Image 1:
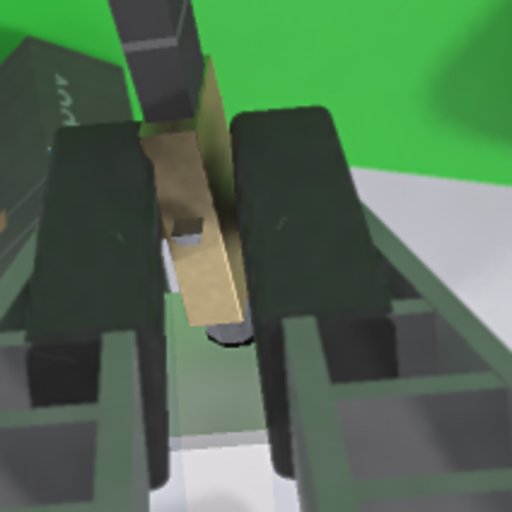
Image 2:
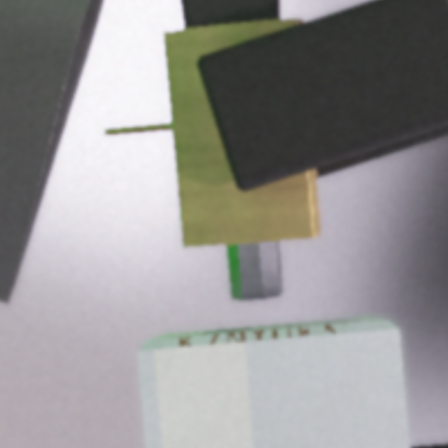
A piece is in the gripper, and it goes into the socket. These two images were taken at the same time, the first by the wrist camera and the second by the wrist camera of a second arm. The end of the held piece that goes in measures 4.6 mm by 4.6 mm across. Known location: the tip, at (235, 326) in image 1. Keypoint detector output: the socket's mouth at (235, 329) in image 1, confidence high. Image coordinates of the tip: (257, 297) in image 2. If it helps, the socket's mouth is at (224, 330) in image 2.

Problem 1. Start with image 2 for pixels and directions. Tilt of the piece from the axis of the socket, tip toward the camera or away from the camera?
Away
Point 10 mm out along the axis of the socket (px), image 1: (228, 238)
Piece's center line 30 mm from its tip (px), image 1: (161, 36)
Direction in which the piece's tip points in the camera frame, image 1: [0.23, 0.88, 0.42]
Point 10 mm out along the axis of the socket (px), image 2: (215, 220)
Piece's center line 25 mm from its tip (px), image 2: (232, 18)
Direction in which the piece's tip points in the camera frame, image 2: [0.09, 0.99, 0.12]
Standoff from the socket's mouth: 2.8 mm
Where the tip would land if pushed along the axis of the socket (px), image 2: (260, 327)
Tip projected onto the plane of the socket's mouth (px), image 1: (236, 351)

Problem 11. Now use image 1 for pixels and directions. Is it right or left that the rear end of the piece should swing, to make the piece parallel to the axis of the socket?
Right

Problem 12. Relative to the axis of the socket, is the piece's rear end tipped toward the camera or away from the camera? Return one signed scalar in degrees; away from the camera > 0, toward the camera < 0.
0
